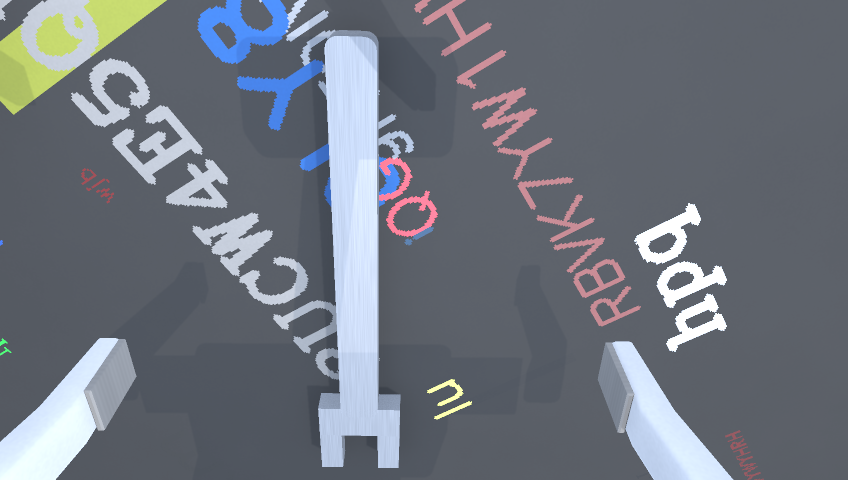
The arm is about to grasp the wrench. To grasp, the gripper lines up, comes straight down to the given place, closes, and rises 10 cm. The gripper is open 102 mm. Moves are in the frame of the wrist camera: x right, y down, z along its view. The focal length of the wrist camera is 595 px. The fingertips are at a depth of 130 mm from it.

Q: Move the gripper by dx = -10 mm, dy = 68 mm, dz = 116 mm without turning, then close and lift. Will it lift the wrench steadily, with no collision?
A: No

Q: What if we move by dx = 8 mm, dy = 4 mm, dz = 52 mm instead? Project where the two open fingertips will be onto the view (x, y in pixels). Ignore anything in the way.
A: (241, 337) and (575, 339)
